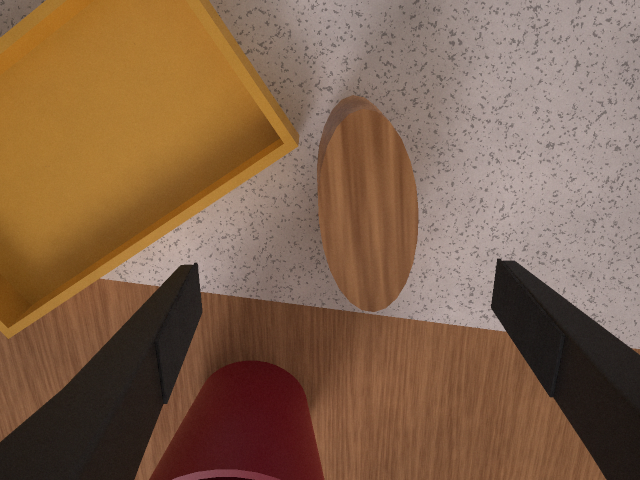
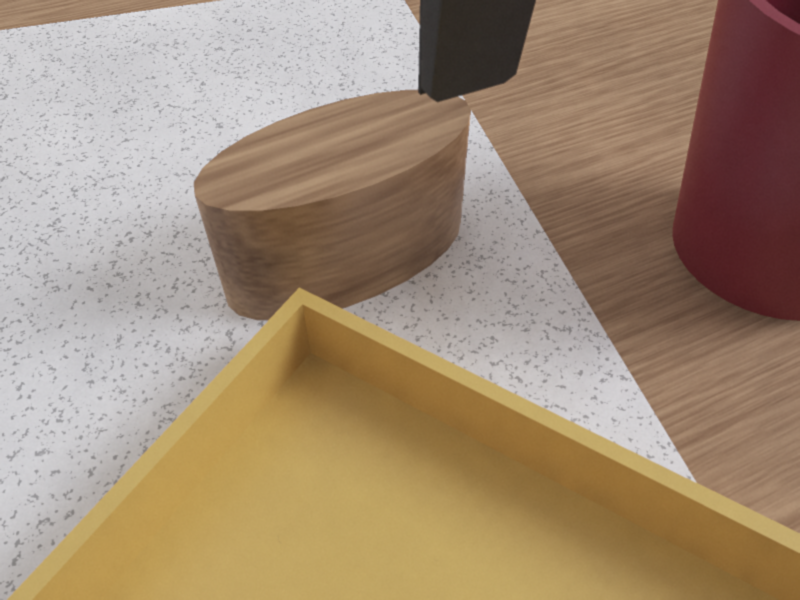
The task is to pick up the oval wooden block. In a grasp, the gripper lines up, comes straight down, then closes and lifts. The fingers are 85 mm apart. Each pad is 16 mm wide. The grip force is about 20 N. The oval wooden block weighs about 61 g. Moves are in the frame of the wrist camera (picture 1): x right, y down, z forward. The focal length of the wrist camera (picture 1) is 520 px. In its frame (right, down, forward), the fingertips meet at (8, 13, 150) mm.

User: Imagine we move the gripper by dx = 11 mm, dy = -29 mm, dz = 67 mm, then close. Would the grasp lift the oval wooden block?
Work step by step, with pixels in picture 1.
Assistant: Open fingertips: (262, 203) and (465, 201)
Their height above the table: 19 mm
Way in: clear.
The fingers overlap it by 24 mm from their tips.
Width at the pads: 37 mm
Once gripped, the pads press on it head-on.
Weight: about 61 g
Center of mass: (363, 201), 1 mm horizontally from the middle of where it's gripped
The pads can hold that.
Answer: Yes

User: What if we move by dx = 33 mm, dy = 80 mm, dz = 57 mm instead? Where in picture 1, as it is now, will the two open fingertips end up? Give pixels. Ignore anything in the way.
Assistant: (316, 476) and (528, 471)

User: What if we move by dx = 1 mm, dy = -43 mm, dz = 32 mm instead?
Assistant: (224, 155) and (466, 153)

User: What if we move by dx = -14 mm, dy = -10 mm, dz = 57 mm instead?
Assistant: (197, 250) and (410, 247)

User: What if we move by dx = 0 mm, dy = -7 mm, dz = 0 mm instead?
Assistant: (200, 263) and (493, 259)

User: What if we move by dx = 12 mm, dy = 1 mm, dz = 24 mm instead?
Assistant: (253, 282) and (505, 279)

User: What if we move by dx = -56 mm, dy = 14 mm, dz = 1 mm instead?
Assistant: (8, 336) and (301, 332)

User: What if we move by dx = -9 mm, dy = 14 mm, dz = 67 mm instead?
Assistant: (215, 306) and (418, 303)
